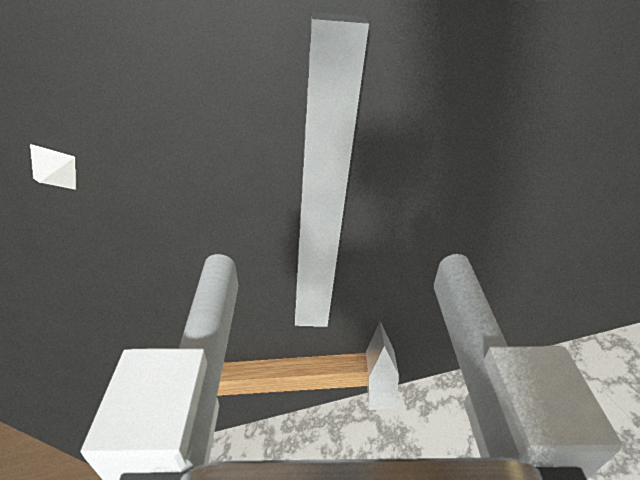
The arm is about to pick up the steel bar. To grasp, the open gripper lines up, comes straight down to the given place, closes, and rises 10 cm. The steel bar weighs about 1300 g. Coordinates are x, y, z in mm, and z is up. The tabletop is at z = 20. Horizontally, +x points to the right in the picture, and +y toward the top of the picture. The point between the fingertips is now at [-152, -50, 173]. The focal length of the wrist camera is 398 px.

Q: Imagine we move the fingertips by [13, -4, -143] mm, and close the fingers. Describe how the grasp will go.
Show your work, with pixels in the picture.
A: Open fingertips: [289, 125] and [402, 126]
Their height above the table: 10 mm
Way in: clear.
The fingers overlap it by 11 mm from their tips.
Width at the pads: 32 mm
Once gripped, the pads press on it about 5° from head-on.
Weight: about 1300 g
Center of mass: [321, 207], 65 mm horizontally from the middle of where it's gripped
That's more twist than the pads can resist.
Answer: It swings in the fingers, since they grip too far from its center of mass.
